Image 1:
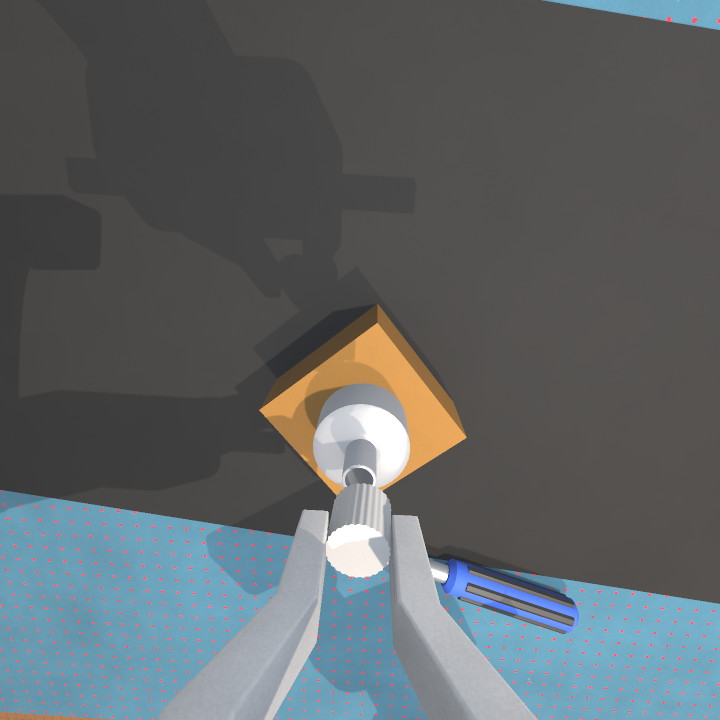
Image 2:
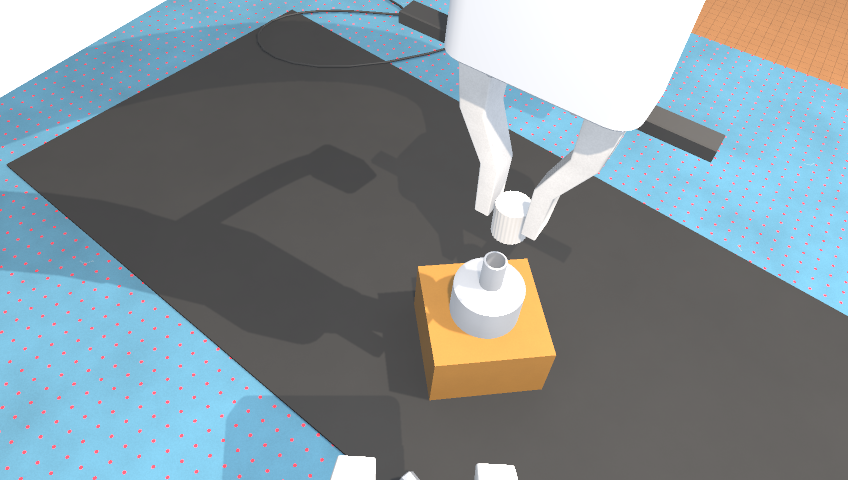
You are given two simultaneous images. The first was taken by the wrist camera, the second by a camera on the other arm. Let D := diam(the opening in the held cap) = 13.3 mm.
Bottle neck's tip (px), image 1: [359, 480]
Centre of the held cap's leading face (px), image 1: [362, 507]
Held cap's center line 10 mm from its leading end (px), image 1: [359, 529]
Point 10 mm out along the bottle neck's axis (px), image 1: [357, 497]
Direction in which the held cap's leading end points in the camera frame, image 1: [0.08, -0.32, 0.94]
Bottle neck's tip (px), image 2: [495, 260]
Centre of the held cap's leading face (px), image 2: [508, 230]
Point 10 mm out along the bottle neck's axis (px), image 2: [498, 247]
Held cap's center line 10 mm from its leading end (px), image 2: [511, 216]
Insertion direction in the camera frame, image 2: [-0.06, 0.64, 0.76]
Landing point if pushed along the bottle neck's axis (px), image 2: [502, 257]
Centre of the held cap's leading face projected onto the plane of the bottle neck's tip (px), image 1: [364, 471]
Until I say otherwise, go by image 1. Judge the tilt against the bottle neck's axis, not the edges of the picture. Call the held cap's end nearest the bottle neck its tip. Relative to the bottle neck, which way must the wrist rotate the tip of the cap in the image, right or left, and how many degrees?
Left, 2 degrees
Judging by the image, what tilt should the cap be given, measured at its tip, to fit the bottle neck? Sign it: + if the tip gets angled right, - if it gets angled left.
-2°
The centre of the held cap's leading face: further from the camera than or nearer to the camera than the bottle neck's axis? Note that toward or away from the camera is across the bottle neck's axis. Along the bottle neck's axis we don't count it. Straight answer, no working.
Nearer
